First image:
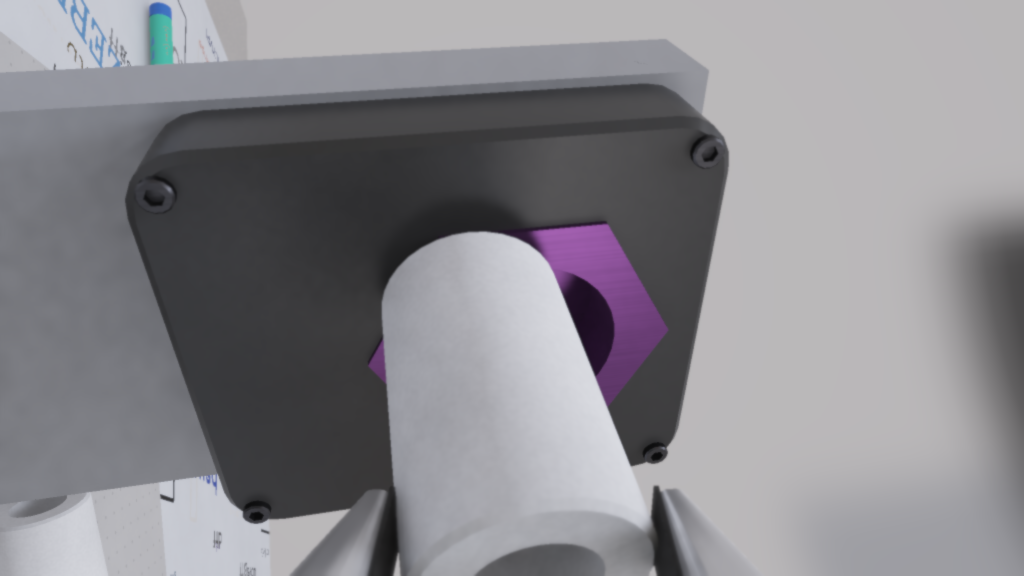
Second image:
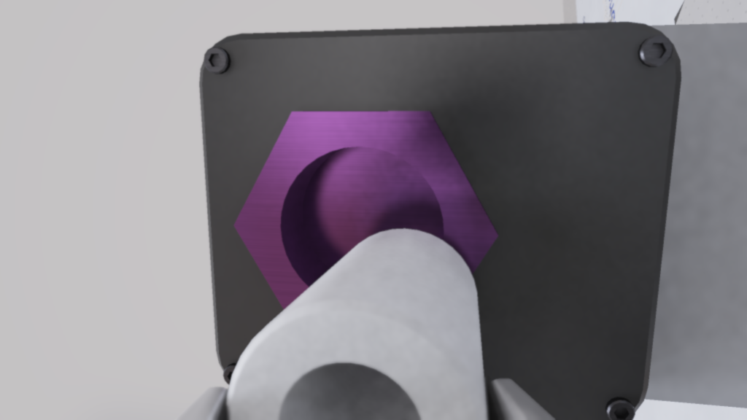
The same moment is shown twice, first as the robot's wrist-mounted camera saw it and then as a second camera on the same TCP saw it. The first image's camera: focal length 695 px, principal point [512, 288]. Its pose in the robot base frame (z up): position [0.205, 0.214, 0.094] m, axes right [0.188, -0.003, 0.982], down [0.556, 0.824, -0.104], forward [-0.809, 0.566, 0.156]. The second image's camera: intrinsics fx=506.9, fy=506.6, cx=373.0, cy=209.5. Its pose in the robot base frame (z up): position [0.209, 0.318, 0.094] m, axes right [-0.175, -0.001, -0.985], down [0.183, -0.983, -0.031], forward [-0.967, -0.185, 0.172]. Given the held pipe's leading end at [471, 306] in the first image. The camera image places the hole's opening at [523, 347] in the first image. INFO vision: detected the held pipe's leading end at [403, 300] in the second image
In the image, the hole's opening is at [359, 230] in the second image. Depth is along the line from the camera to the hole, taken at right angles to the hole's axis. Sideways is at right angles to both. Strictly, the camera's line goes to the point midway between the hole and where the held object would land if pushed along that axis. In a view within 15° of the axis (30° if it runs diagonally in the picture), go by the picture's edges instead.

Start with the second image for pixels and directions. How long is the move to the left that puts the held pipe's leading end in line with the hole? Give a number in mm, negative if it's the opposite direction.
14.7

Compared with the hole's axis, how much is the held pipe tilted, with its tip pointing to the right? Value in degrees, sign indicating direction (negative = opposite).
2

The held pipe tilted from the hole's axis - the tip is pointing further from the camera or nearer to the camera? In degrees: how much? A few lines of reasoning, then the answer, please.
If it were straight, the held pipe would be seen about 22° from end-on
It's seen about 18° from end-on
Its rear end leans 22 - 18 = 4° nearer to the camera, so its tip points further from the camera
So: 4° further

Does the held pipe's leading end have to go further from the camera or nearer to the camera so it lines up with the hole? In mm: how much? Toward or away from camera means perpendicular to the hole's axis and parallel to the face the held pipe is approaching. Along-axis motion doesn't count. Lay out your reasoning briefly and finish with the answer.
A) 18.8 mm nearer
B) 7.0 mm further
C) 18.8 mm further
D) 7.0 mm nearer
The second image: tip at [403, 300], hole at [359, 230]
The first image: tip at [471, 306], hole at [523, 347]
Let g be the gap along the axis, d the offset away from the second image's camera, and s the offset to the right in the second image
s ≈ 14.7 mm
In the second image it looks 4.4 mm out along the axis: 0.3 g + 0.93 d - 0.22 s = 4.4
In the first image it looks -9.0 mm out along the axis: 0.65 g - 0.56 d - 0.51 s = -9.0
Solving: g = 3.7 mm, d = 7.0 mm
So: D

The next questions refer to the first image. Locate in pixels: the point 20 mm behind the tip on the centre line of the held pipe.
[491, 394]

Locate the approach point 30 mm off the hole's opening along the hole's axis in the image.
[564, 475]

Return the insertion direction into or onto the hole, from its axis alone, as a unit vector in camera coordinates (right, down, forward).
[-0.19, -0.56, 0.81]

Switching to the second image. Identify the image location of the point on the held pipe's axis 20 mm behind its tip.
[389, 336]

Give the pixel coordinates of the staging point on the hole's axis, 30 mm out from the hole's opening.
[319, 274]

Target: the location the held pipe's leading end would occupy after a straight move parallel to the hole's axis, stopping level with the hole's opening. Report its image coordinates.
[405, 293]

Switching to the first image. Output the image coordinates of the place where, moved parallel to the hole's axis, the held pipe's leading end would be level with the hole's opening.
[468, 293]

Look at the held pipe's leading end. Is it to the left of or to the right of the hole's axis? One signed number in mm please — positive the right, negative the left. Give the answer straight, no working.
-6.7

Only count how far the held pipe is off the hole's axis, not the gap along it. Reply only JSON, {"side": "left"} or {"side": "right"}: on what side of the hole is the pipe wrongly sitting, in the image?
{"side": "left"}
